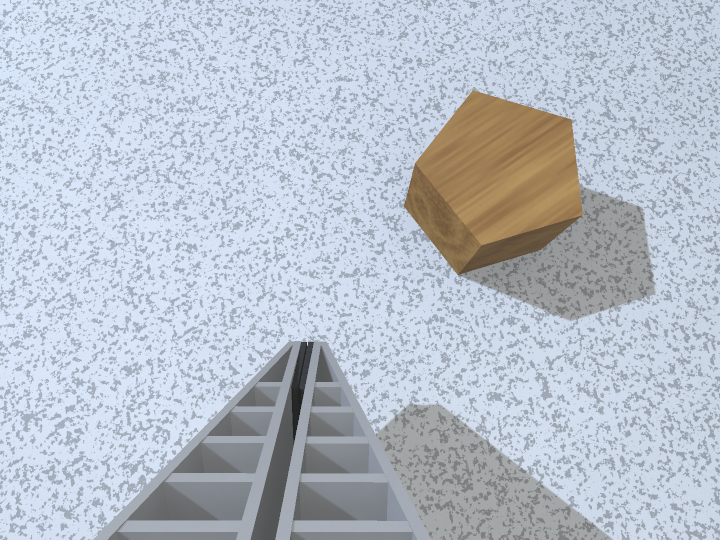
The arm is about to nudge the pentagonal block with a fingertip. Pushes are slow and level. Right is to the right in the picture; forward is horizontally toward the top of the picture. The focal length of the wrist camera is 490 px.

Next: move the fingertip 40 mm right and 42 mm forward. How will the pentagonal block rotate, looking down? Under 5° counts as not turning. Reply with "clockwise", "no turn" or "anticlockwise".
no turn

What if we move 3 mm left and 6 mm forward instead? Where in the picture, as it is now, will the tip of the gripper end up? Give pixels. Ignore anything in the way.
(296, 342)

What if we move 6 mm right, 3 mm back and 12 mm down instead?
(336, 386)
